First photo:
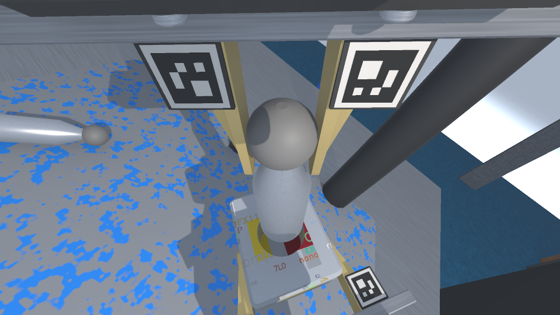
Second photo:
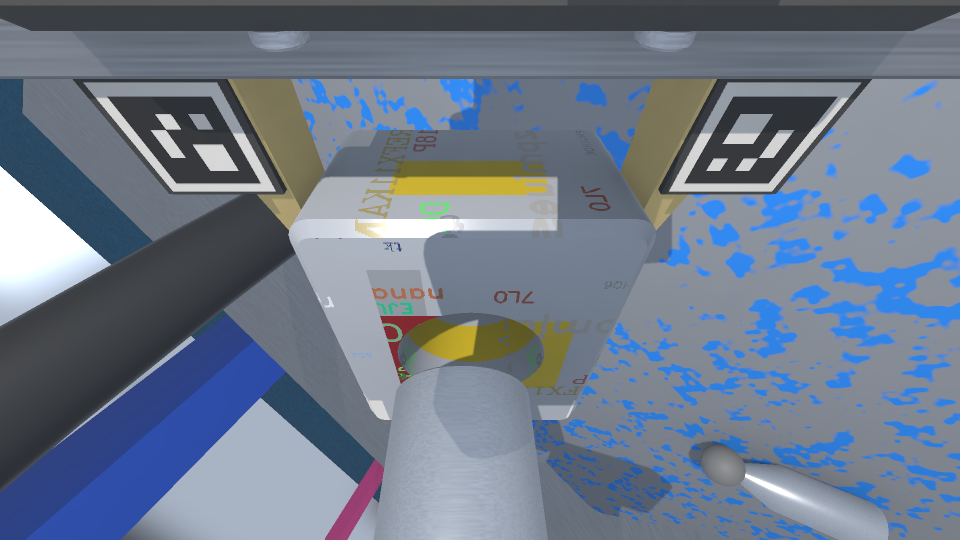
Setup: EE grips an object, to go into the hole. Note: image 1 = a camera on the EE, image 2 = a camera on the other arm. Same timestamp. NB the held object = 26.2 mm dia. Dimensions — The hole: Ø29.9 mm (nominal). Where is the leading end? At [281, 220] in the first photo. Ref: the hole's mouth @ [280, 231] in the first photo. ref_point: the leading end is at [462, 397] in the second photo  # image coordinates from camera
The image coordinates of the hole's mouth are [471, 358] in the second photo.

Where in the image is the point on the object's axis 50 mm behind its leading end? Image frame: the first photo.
[281, 175]
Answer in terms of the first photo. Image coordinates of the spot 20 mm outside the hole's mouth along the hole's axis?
[281, 218]
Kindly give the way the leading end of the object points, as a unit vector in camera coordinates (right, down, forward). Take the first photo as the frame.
[0.02, 0.62, 0.79]
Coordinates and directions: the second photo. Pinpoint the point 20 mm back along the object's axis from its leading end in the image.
[461, 518]
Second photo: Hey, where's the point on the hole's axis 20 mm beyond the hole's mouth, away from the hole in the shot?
[470, 465]
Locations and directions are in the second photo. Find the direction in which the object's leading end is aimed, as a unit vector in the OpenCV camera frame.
[-0.01, -0.71, 0.71]
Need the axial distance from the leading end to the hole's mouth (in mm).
6.5 mm
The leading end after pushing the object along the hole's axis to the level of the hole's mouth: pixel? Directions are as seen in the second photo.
[462, 368]
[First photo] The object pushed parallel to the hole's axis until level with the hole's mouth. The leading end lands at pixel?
[281, 224]
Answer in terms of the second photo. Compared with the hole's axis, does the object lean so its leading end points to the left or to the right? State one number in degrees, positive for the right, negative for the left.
-1
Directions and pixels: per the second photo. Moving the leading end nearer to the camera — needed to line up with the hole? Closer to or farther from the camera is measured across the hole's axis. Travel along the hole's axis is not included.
yes
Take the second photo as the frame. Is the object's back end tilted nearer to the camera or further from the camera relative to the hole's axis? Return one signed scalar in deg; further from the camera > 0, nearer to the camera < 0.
0
